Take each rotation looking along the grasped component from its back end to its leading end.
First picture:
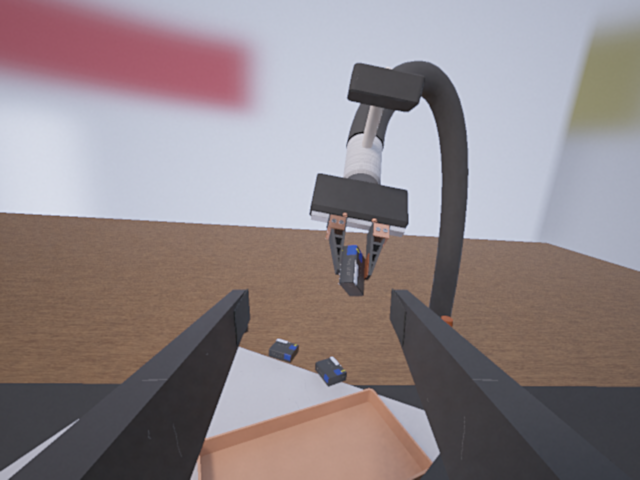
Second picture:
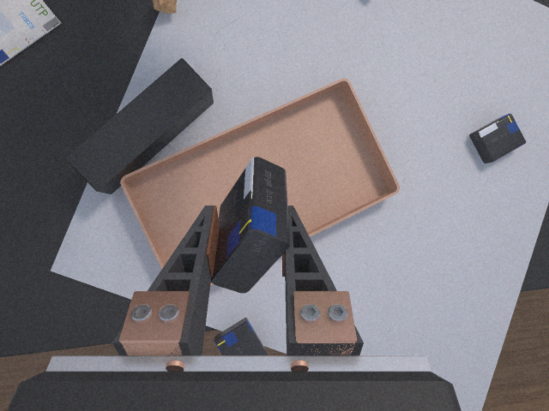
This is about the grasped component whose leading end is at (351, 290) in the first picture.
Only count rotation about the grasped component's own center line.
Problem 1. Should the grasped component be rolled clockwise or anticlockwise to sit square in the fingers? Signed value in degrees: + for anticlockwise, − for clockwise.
30

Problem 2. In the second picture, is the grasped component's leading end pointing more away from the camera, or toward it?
away

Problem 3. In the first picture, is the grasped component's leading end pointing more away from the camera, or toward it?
toward
